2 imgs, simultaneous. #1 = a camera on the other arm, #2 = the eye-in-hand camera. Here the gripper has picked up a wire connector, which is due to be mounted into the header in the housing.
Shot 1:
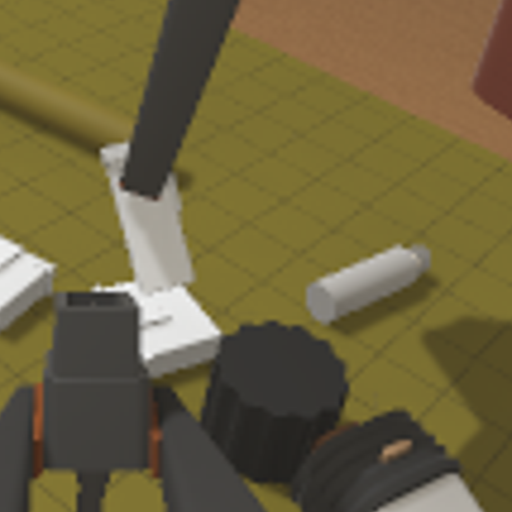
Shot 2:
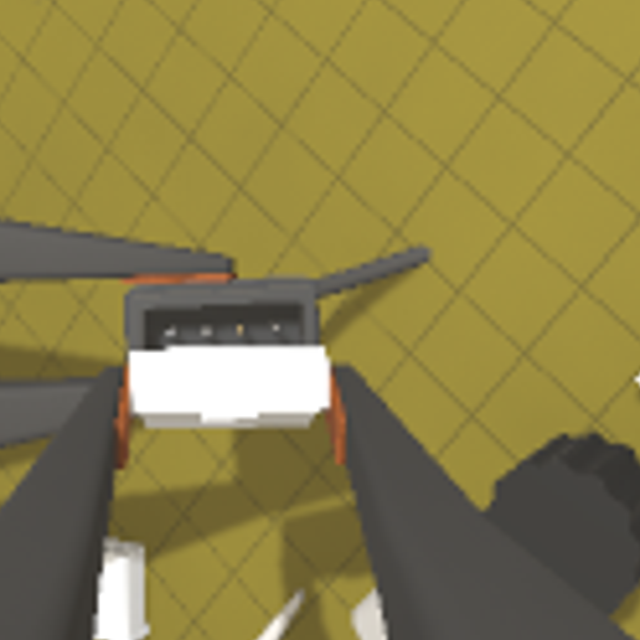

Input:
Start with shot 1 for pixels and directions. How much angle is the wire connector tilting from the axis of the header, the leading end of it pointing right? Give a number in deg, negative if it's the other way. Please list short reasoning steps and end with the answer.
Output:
Leading end at (164, 282)
20 mm back along its center line: (133, 165)
If it were straight, that would be at (165, 161)
The difference has a component of 32.4 px left
At about 6.07 px/mm, that's 32.4 / 6.07 = 5.3 mm
Its tail end leans asin(5.3 / 20) = 15° that way, so its leading end points right
Answer: 15
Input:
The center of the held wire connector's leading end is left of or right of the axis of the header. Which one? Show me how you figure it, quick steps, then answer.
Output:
Leading end at (164, 282), header at (95, 299)
Gap along the axis ≈ 2.8 mm
Pushed straight in, it lands at (164, 299)
Its miss has a component of 68.9 px right
Scale that way ≈ 6.08 px/mm
Offset = 68.9 / 6.08 = 11.3 mm
Answer: right
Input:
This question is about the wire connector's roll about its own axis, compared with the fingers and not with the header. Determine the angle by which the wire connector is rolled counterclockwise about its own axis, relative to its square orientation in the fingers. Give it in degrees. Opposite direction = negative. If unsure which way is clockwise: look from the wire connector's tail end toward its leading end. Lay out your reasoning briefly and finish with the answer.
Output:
Across its leading end, its midline runs from (139, 289) to (189, 275)
Square in the fingers, that would run from (139, 289) to (189, 275)
So it's rolled about 0°
Answer: 0
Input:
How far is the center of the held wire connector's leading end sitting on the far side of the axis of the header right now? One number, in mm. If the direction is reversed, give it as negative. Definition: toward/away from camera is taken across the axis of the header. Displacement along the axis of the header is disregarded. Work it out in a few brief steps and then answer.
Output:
Leading end at (164, 282), header at (95, 299)
Gap along the axis ≈ 2.8 mm
Pushed straight in, it lands at (164, 299)
Its miss has a component of 0.5 px farther from the camera
Scale that way ≈ 0.5 px/mm
Offset = 0.5 / 0.5 = 1.0 mm
Answer: 1.0
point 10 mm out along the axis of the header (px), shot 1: (95, 238)
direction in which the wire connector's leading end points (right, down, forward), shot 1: [0.26, 0.97, 0.02]
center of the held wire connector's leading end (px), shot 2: (228, 401)
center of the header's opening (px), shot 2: (223, 331)
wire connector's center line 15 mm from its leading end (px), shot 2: (229, 387)
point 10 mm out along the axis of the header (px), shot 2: (224, 335)
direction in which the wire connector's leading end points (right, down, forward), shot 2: [-0.07, 0.34, 0.94]
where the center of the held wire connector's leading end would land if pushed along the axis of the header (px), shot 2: (227, 399)
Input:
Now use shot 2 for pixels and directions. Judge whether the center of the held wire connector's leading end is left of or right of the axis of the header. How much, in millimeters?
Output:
0.7 mm right
